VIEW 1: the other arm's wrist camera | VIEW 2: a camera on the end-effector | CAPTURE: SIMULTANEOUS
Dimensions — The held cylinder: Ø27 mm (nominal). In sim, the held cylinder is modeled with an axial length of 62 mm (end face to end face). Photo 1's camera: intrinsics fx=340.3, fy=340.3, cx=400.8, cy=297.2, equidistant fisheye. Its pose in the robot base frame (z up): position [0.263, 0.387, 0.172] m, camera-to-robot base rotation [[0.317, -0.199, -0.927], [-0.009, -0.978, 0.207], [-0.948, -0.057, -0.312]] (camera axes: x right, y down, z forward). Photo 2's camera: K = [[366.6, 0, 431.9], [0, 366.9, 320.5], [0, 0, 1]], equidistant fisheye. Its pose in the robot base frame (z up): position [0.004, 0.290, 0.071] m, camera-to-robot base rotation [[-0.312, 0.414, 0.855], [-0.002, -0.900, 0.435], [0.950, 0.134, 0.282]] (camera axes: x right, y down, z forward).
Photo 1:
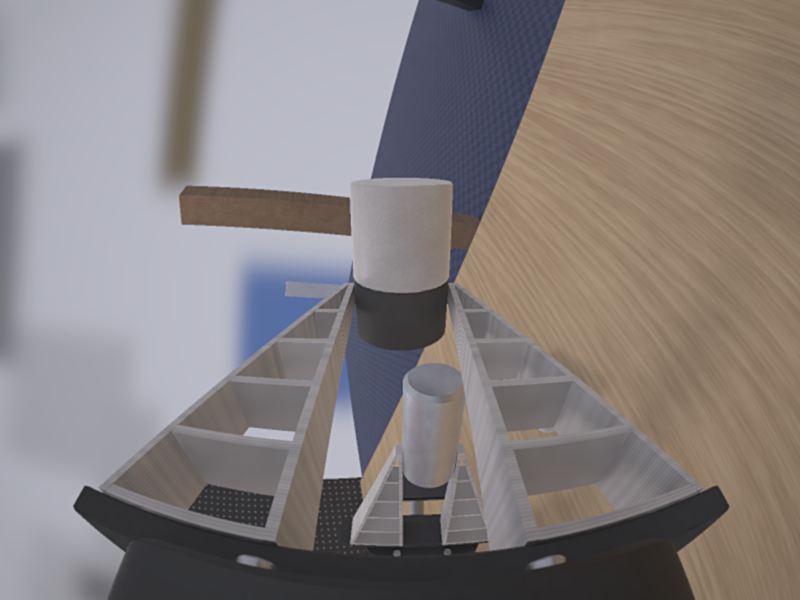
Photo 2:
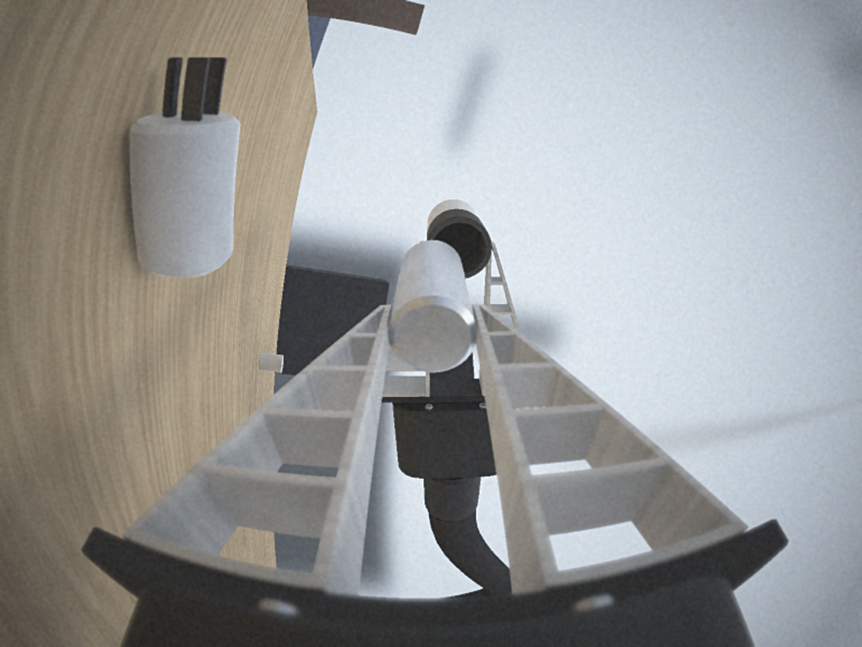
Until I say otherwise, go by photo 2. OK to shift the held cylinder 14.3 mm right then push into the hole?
Yes. It's already straight, so go ahead.
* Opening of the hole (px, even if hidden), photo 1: (401, 327)
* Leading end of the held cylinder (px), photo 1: (435, 378)
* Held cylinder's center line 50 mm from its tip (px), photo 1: (429, 455)
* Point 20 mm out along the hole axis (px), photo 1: (401, 369)
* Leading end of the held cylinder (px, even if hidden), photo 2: (431, 267)
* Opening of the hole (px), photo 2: (459, 249)
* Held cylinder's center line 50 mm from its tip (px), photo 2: (432, 320)
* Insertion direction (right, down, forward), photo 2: [-0.01, -0.47, 0.88]
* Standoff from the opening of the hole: 23.5 mm
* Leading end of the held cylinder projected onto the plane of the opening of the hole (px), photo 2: (431, 252)
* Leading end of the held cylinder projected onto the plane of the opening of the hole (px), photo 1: (438, 329)
